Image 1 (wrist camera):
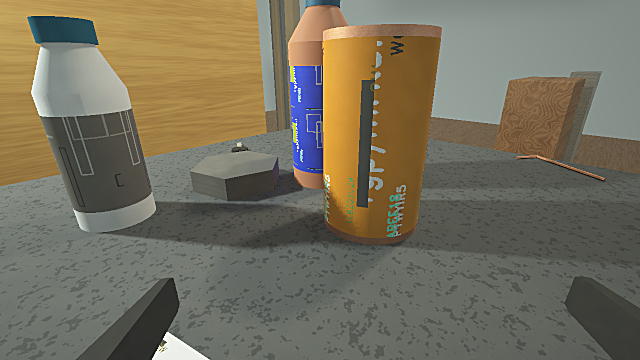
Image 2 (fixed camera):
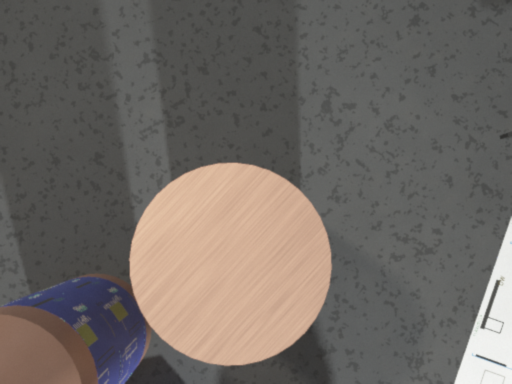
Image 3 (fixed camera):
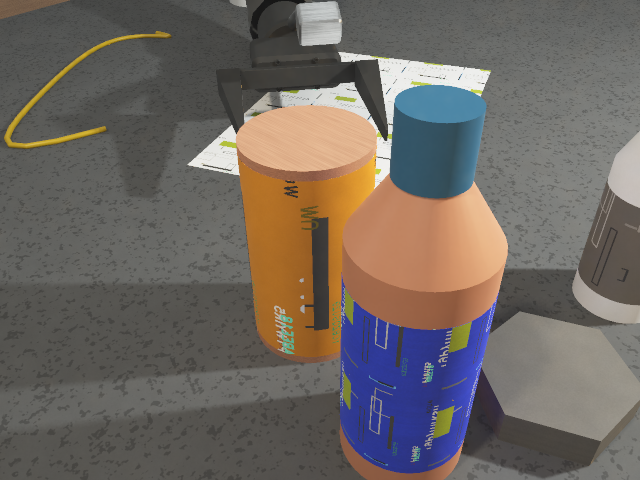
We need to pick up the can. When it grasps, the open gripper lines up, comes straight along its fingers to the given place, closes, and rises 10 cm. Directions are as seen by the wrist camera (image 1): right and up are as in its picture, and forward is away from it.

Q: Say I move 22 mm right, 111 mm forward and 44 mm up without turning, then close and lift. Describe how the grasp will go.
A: It's held firmly, and lifts cleanly.

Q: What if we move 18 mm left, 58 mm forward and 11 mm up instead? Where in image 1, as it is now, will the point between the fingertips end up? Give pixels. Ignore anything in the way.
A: (309, 218)

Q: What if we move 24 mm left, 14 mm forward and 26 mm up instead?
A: (286, 189)

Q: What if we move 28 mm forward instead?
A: (357, 260)

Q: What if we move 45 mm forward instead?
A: (352, 249)

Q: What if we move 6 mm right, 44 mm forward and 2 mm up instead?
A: (368, 244)

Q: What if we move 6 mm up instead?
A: (371, 268)
